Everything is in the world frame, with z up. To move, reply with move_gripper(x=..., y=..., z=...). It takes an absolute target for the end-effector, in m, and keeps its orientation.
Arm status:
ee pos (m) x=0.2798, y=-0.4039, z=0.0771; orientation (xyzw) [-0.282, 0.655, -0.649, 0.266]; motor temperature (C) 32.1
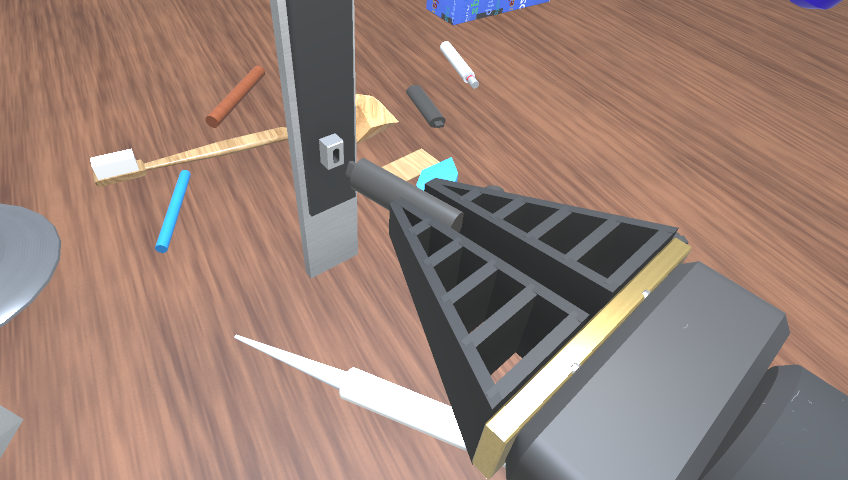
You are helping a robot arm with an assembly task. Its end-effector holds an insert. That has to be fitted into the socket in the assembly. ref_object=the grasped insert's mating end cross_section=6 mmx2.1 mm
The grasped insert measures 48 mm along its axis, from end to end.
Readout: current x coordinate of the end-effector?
0.2798 m
